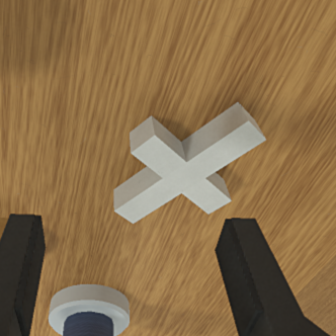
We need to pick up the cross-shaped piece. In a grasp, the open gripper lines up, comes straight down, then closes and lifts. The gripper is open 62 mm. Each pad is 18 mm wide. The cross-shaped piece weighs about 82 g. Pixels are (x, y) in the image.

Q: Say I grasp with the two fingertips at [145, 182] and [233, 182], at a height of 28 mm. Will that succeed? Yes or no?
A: No
